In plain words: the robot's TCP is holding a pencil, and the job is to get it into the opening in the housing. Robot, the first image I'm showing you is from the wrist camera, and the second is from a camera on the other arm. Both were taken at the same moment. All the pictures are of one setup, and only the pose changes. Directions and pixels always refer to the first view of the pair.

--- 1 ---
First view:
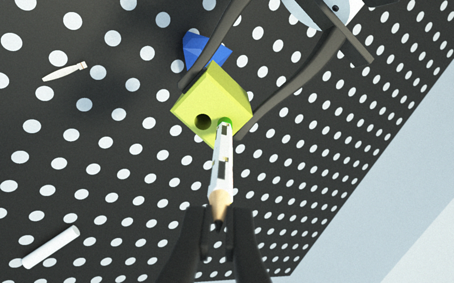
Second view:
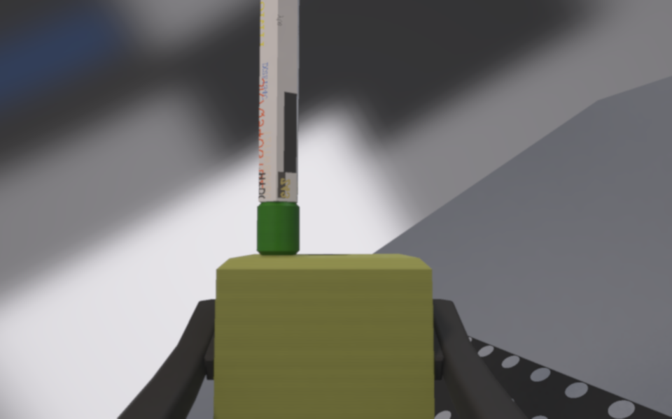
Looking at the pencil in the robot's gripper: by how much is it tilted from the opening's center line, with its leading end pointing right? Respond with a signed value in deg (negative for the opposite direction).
0.0
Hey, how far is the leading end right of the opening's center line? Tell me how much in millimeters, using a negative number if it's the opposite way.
14.3
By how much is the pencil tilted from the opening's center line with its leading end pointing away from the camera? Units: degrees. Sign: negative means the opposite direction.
0.0
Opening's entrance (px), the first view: (202, 121)
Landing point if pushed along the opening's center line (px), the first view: (224, 123)

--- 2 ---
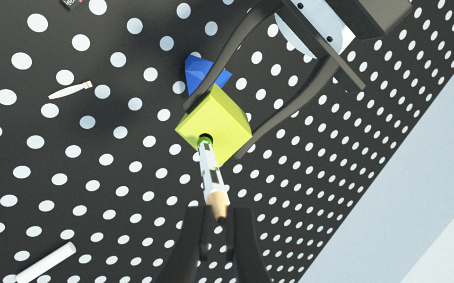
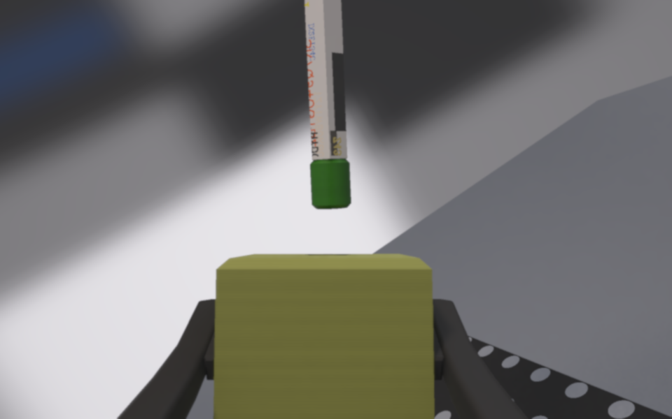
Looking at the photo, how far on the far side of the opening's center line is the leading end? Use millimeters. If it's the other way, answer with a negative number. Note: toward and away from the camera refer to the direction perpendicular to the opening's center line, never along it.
-1.4
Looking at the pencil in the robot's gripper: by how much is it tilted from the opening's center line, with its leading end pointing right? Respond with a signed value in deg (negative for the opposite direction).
-6.0
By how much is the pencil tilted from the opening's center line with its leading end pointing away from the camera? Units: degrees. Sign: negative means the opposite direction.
5.5
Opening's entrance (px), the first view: (205, 140)
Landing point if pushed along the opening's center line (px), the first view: (205, 138)

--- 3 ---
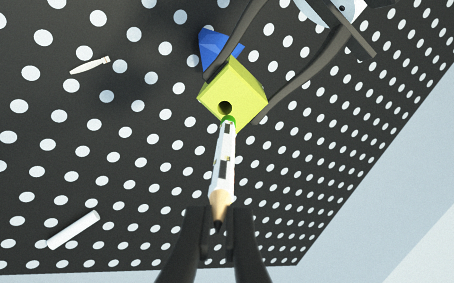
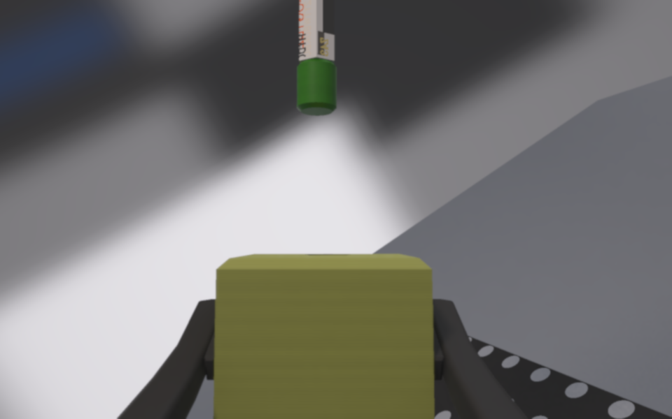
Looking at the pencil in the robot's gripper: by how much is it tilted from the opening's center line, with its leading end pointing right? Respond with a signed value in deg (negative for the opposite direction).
0.0
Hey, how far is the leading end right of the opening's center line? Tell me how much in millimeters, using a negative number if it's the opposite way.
3.8
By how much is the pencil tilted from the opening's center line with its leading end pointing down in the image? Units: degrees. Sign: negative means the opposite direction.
0.0
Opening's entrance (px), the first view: (224, 108)
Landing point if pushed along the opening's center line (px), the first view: (229, 108)
